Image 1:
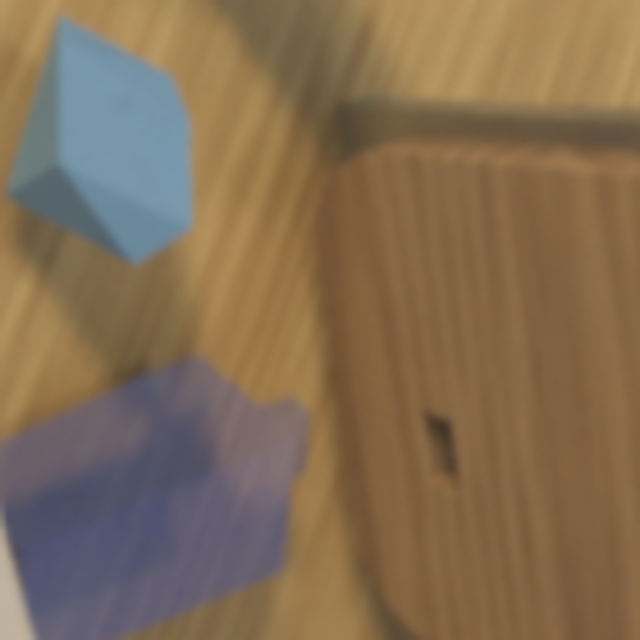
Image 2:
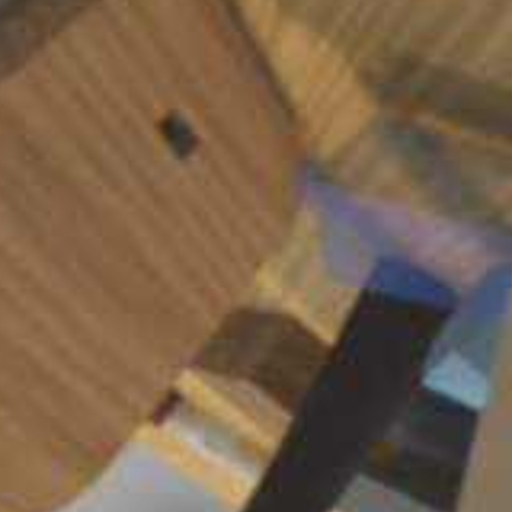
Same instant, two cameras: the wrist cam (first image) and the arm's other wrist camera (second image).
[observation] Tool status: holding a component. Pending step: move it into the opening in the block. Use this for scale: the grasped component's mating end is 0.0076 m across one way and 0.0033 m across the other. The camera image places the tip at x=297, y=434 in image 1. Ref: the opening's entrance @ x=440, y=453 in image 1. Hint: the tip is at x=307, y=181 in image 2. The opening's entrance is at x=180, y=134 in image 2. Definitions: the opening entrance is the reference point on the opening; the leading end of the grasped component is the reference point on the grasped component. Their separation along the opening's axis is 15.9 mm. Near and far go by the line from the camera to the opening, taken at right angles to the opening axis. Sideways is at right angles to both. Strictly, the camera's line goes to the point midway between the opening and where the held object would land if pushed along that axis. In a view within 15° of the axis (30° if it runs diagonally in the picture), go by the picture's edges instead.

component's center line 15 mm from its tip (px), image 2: x=405, y=207
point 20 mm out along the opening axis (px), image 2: x=297, y=176
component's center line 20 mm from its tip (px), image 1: x=124, y=508
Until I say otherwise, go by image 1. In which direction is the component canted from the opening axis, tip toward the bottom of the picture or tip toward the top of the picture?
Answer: down
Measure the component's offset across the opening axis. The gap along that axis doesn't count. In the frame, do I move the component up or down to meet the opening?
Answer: down
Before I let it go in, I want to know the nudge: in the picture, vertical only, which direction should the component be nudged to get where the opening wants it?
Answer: Down
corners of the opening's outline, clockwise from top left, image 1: x=421, y=412, x=449, y=421, x=459, y=494, x=430, y=484
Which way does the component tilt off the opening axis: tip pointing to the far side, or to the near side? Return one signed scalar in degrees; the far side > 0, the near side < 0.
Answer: -4
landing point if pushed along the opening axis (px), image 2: x=219, y=148
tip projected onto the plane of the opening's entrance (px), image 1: x=408, y=380
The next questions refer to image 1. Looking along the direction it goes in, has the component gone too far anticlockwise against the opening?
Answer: No
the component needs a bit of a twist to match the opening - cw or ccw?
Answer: ccw
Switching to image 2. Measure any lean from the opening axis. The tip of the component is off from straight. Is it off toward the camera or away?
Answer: toward
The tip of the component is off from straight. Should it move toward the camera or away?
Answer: away
